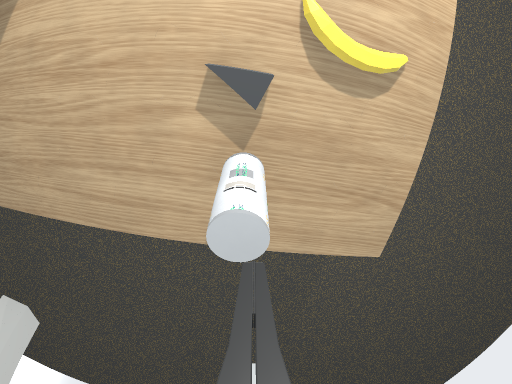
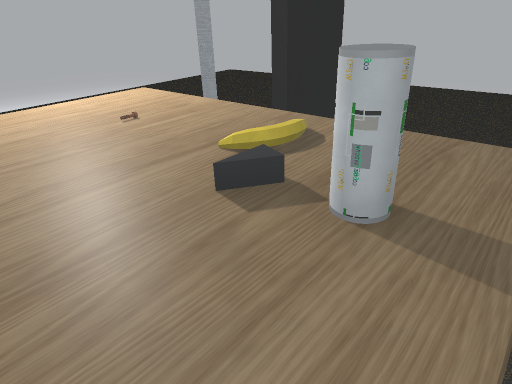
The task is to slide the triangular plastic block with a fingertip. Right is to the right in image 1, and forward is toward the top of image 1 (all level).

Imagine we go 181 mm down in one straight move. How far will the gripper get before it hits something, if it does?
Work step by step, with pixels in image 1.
Path of the gripper's tip: [253, 269] to [253, 151]
Height above the table: 203 mm to 22 mm
After 167 mm, the body of the gripper hits the can at [250, 214].
Answer: About 167 mm
